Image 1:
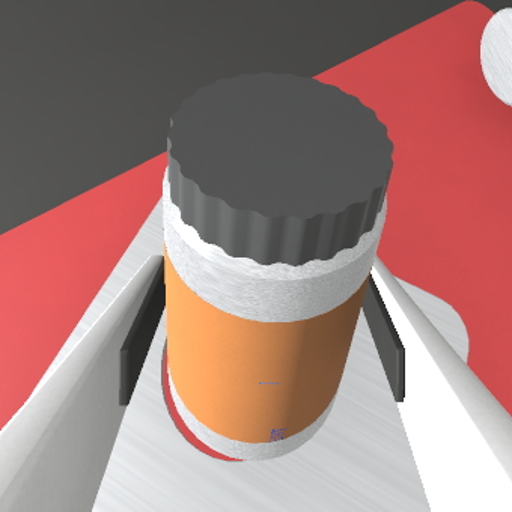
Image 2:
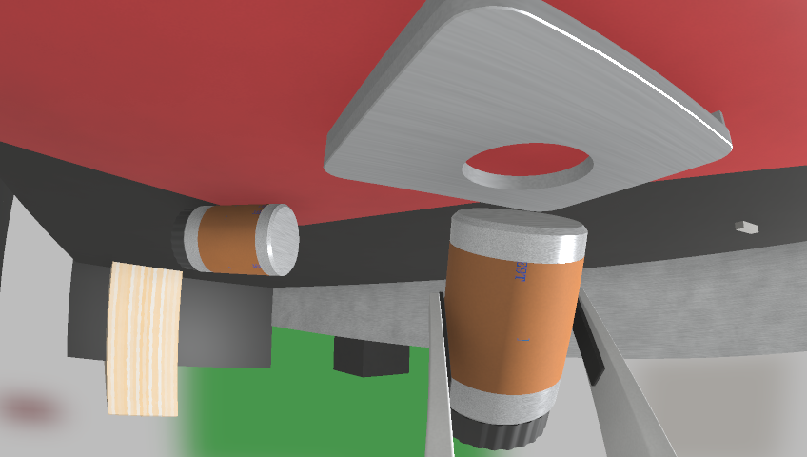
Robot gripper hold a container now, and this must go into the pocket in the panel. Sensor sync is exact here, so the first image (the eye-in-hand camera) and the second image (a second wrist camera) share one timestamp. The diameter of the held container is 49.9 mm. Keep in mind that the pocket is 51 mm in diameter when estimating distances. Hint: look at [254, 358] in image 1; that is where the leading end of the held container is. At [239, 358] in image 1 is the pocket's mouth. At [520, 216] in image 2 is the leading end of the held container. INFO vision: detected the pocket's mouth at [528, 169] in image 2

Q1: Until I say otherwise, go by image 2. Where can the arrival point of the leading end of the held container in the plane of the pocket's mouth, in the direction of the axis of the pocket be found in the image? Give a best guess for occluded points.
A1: [518, 166]
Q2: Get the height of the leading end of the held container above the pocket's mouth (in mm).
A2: 19.2
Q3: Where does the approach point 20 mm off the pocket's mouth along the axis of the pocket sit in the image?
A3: [530, 221]
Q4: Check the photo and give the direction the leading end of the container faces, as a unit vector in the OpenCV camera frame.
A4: [0.06, -0.98, -0.17]
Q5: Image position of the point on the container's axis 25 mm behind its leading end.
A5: [512, 283]
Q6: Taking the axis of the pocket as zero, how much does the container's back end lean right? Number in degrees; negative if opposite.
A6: -8
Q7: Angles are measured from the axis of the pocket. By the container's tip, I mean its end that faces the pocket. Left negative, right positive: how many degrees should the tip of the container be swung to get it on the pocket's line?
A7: -8°
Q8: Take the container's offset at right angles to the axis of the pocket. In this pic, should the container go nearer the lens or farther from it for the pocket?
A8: Farther
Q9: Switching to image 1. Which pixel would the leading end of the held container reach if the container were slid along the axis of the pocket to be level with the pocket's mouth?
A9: [253, 367]
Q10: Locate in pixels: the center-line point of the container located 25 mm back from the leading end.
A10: [260, 305]
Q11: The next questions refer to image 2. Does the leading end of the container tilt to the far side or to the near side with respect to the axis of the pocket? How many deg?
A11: 20° to the near side
